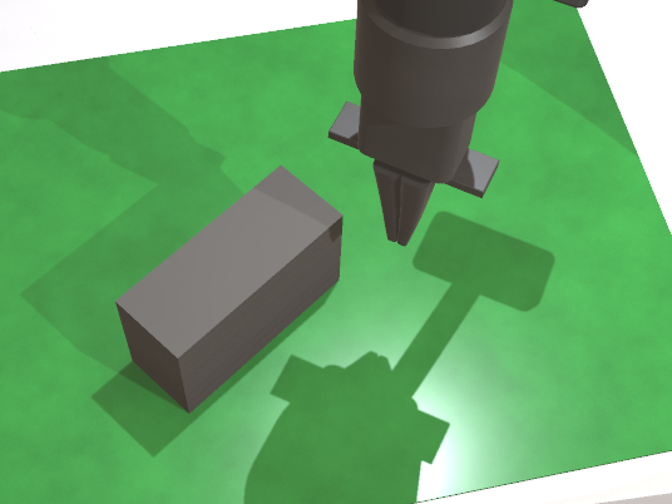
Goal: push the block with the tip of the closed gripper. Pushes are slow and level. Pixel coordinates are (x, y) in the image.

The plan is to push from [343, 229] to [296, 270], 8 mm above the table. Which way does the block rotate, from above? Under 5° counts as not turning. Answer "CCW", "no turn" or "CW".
no turn
